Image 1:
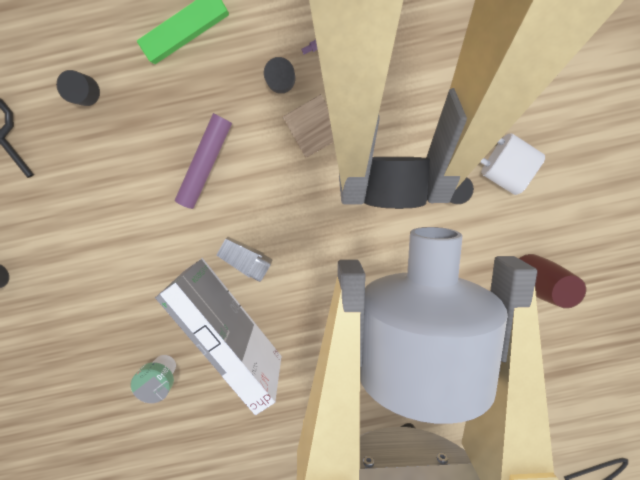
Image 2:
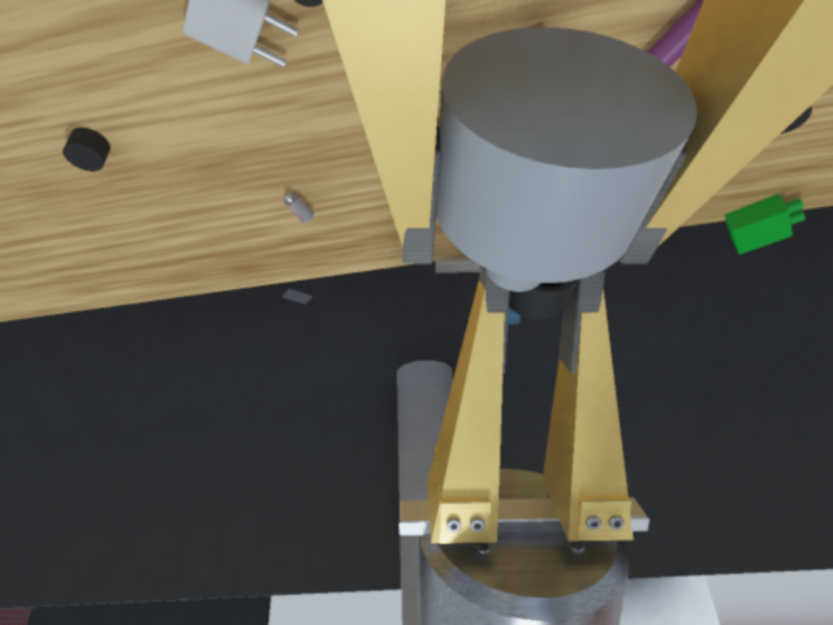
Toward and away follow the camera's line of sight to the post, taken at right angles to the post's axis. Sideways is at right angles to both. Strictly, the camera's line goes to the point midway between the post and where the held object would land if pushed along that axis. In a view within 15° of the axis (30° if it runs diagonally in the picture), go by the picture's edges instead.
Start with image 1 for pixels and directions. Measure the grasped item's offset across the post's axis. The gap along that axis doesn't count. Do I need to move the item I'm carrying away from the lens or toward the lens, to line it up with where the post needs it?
I need to move it toward the lens.
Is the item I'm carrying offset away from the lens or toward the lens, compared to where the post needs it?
It's offset away from the lens.
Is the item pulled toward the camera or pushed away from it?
pushed
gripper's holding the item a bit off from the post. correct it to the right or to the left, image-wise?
to the right
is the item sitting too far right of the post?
no
